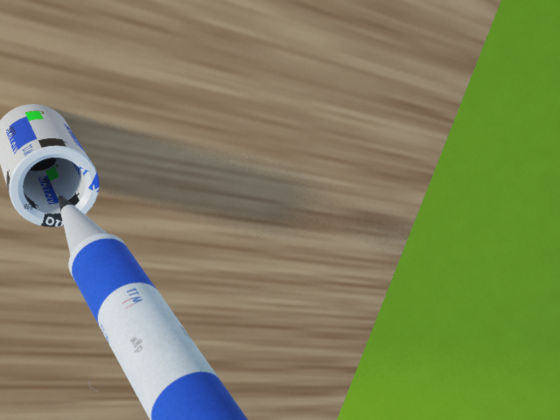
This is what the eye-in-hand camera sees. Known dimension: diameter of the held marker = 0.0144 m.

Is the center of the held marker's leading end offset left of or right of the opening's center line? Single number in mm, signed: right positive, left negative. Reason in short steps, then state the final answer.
Leading end at (60, 197), opening at (55, 187)
Gap along the axis ≈ 7.4 mm
Pushed straight in, it lands at (56, 188)
Its miss has a component of 0.2 px right
Scale that way ≈ 3.64 px/mm
Offset = 0.2 / 3.64 = 0.1 mm
=> 0.1

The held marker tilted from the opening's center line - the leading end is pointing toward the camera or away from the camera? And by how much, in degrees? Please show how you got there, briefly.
If it were straight, the held marker would be seen about 24° from end-on
It's seen about 30° from end-on
Its tail end leans 30 - 24 = 6° away from the camera, so its leading end points toward the camera
=> Toward, 6°

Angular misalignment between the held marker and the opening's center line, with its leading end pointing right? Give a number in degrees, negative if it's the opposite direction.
-3
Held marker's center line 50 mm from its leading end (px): (120, 294)
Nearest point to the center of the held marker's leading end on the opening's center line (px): (60, 197)
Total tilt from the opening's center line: 7°
